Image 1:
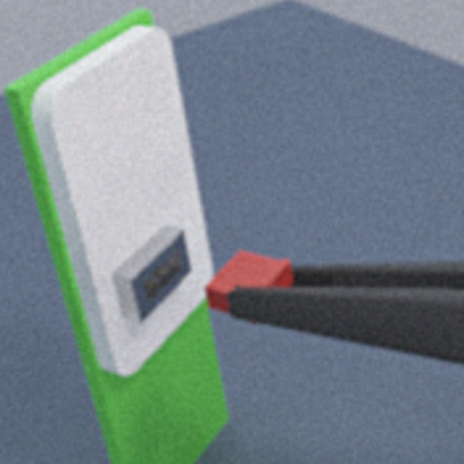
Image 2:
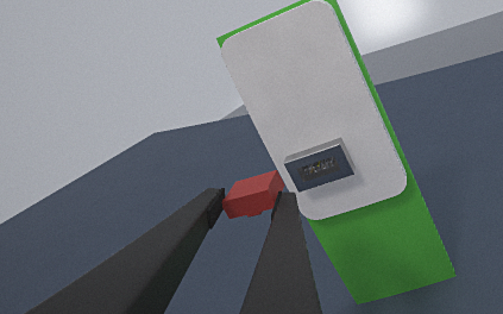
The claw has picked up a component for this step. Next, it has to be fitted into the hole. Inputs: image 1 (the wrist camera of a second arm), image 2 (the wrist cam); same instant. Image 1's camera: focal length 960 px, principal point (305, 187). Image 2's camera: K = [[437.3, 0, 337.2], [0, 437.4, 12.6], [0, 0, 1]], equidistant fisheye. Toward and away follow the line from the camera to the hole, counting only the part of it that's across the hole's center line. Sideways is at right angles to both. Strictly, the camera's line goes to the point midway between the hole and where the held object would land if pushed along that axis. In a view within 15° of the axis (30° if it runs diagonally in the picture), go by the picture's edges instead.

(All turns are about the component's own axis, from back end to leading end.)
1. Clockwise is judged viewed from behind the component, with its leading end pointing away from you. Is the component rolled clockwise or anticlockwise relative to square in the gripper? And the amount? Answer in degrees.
23° anticlockwise

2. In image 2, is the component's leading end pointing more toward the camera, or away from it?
Away

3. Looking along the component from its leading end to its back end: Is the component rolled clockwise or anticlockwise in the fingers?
Clockwise
